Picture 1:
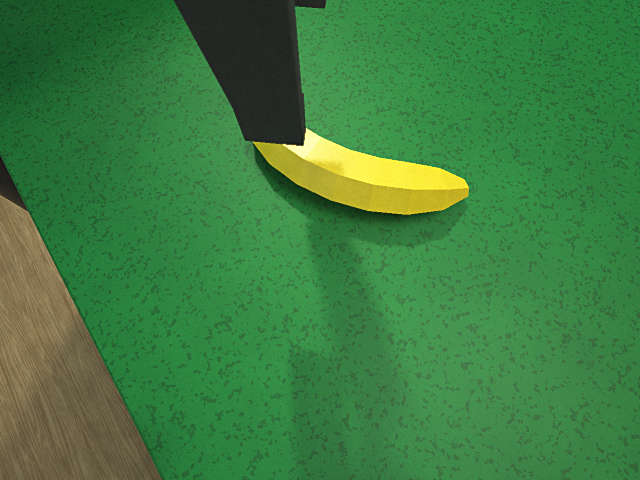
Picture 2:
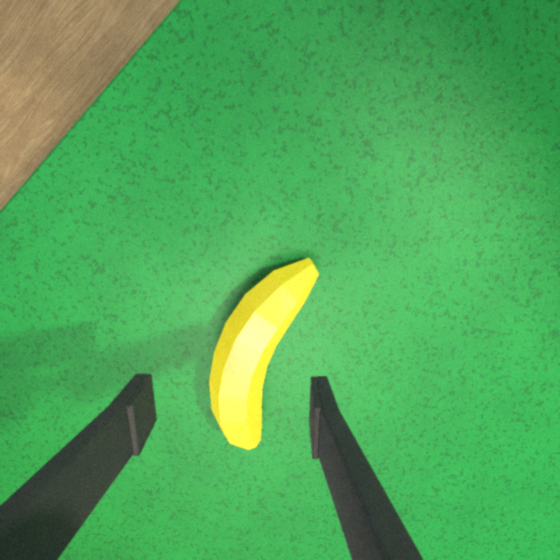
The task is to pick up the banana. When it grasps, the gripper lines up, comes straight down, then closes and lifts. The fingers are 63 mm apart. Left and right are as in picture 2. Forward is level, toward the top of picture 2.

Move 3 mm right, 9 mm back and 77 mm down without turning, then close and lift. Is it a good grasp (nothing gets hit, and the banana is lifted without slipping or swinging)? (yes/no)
yes
